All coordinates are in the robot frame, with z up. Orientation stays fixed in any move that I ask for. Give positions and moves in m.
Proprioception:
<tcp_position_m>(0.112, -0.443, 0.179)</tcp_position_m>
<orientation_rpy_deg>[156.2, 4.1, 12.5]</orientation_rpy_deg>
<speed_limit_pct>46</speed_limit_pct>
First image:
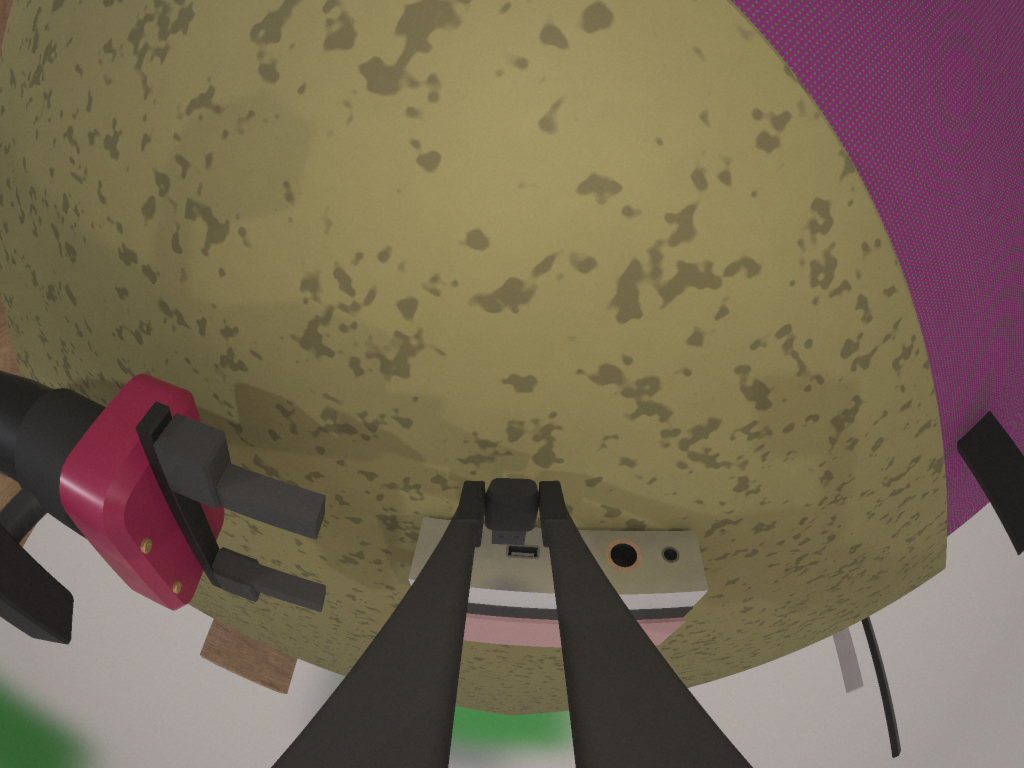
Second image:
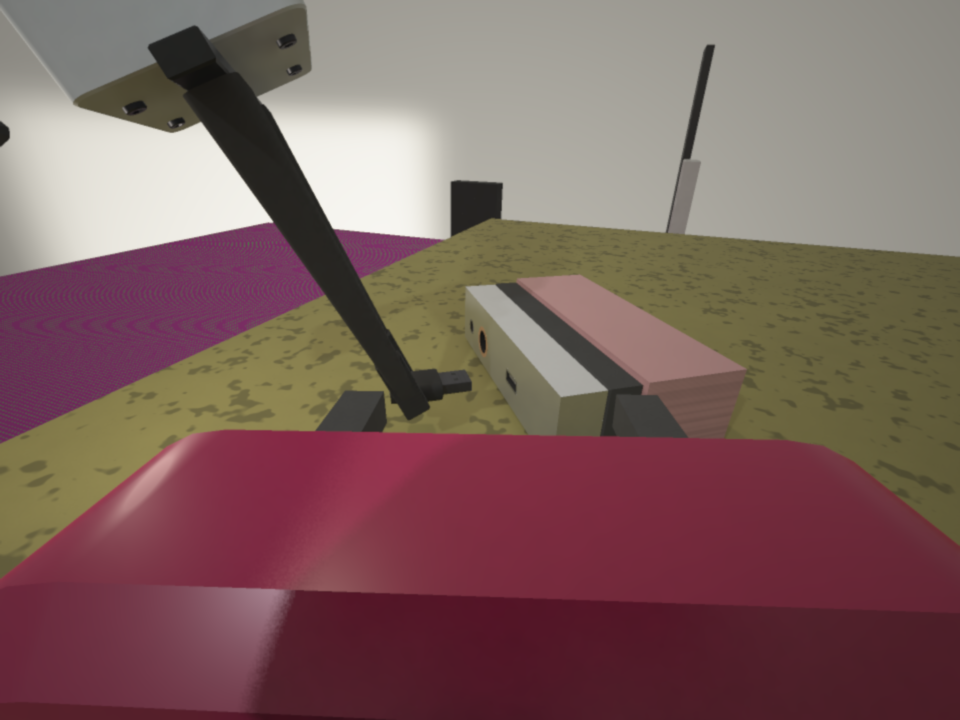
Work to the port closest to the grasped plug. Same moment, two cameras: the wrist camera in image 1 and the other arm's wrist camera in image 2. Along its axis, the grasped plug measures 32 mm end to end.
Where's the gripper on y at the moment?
-0.443

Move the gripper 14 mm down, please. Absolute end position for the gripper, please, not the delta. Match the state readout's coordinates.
(0.112, -0.443, 0.165)
